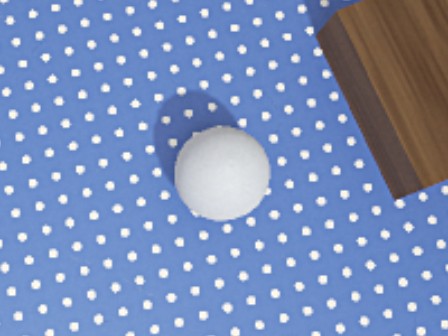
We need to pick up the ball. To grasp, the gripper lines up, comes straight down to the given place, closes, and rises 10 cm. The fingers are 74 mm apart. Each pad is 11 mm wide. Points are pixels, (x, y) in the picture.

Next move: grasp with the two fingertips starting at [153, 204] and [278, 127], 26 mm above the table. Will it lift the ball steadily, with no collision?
Yes
